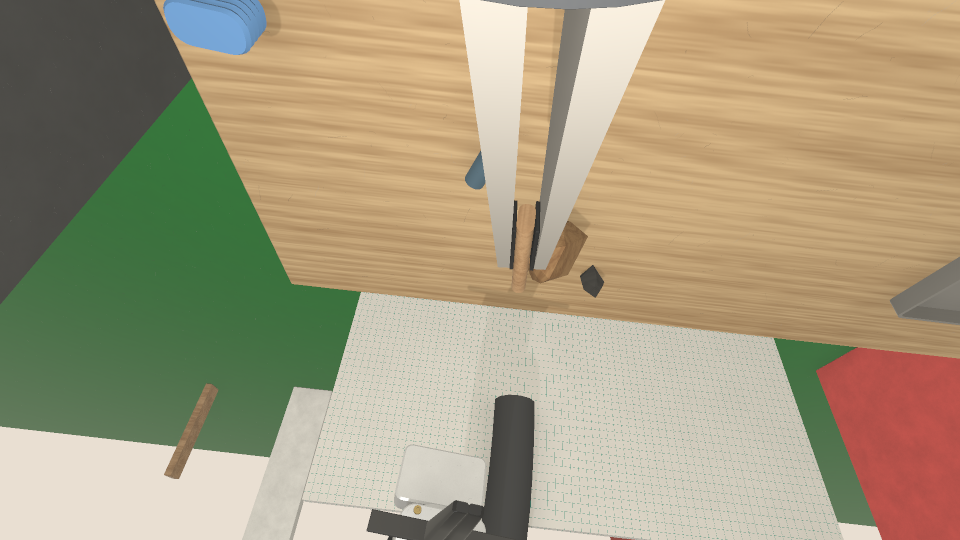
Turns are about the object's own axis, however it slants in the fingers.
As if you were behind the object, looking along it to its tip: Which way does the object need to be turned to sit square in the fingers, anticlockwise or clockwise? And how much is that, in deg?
anticlockwise, 4.3 deg
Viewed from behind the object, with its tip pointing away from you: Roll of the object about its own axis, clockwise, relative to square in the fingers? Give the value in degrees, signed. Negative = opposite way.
4.3
